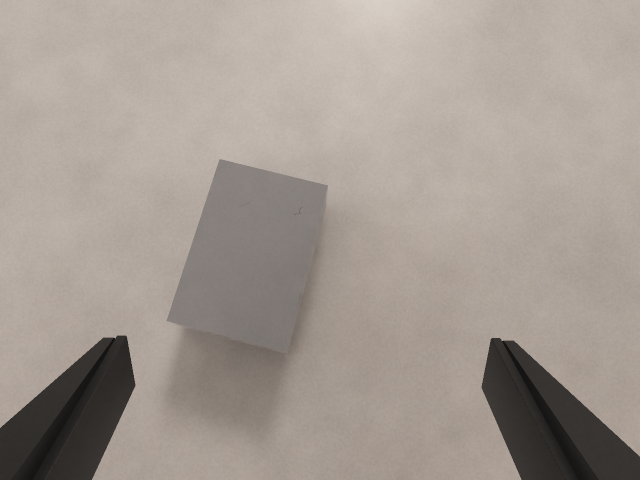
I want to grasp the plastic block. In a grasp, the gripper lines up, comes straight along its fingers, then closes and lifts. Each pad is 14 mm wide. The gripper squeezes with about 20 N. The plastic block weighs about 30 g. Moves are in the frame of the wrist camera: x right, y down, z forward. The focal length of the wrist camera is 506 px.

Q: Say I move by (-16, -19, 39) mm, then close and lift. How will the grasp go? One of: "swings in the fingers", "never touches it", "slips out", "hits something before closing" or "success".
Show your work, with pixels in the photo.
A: Open fingertips: (127, 263) and (389, 266)
Their height above the table: 16 mm
Way in: clear.
The fingers overlap it by 11 mm from their tips.
Width at the pads: 37 mm
Once gripped, the pads press on it about 10° from head-on.
Weight: about 30 g
Center of mass: (254, 258)
The pads can hold that.
Answer: success

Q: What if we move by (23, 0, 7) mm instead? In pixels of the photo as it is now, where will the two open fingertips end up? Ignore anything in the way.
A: (241, 353) and (572, 355)
